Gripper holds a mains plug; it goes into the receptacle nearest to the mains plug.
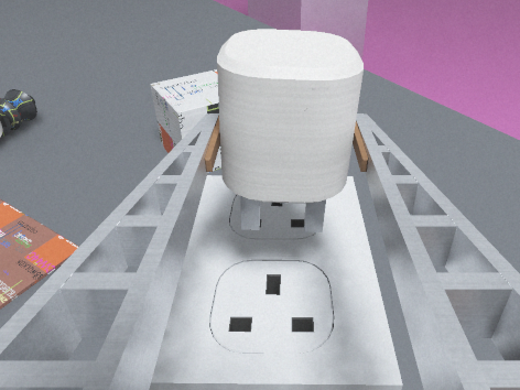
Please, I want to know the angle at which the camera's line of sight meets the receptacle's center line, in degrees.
37

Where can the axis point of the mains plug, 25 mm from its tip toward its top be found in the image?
(285, 154)

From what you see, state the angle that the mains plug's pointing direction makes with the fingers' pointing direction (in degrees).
90

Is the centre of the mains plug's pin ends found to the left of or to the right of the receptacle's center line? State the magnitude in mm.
4 mm right

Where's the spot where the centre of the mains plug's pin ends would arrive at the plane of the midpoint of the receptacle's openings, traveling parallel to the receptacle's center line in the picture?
(282, 266)

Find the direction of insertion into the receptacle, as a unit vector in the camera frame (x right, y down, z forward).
[0.00, 0.87, 0.49]

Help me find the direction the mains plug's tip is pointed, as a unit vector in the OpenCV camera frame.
[-0.05, 0.87, 0.49]

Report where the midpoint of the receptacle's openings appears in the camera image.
(272, 301)

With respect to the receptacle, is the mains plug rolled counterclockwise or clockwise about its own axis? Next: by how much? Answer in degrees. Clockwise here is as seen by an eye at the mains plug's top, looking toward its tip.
0 degrees

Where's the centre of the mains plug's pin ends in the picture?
(282, 210)

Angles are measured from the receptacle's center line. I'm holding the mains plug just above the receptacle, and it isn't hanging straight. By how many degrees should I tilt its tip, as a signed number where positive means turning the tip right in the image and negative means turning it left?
3°

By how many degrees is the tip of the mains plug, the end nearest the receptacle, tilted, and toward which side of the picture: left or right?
3° to the left

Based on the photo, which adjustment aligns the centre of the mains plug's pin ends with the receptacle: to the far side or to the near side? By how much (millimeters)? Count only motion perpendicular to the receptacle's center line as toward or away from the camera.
16 mm to the near side

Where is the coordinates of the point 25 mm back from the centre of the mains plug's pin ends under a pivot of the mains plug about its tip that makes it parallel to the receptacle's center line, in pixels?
(281, 153)
